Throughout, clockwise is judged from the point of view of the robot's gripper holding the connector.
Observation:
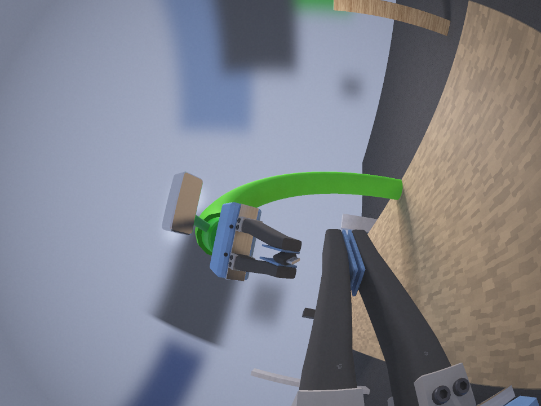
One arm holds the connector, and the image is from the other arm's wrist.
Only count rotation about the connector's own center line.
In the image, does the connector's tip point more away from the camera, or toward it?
Toward
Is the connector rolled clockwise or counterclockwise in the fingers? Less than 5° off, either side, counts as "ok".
Clockwise
